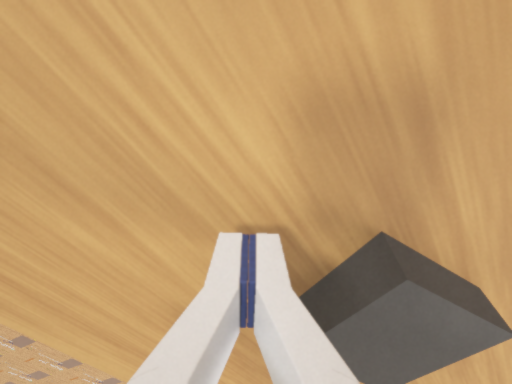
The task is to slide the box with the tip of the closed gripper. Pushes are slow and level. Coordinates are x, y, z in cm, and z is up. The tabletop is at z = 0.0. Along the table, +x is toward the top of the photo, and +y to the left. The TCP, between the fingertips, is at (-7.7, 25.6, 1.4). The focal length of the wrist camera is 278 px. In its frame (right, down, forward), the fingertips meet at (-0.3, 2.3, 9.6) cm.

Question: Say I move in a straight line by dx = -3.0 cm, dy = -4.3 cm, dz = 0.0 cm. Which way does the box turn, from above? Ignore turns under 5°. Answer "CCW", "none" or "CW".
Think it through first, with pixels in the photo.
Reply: The push goes from (248, 258) to (354, 307).
In the photo, it goes mostly right.
The center of mass is at (385, 322). Projected to the push's height, it's at (387, 327).
The push's line passes through the center of mass.
Pushing right, through the center of mass, slides it with almost no turn.
Answer: none

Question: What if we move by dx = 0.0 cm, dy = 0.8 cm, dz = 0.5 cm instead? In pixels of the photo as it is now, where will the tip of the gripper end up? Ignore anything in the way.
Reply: (224, 270)
